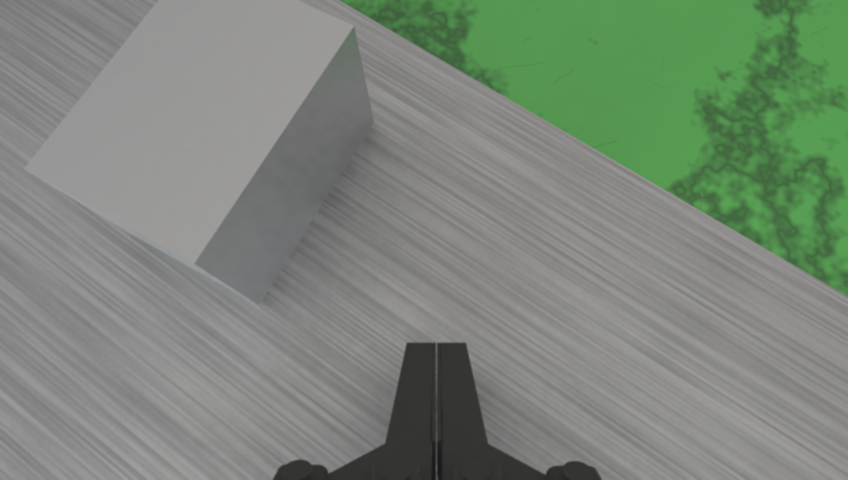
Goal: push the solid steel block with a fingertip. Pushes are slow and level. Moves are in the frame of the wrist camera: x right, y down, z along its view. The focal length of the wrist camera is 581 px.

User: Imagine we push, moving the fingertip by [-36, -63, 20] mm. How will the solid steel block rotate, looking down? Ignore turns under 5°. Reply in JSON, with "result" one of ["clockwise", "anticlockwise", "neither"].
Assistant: {"result": "anticlockwise"}
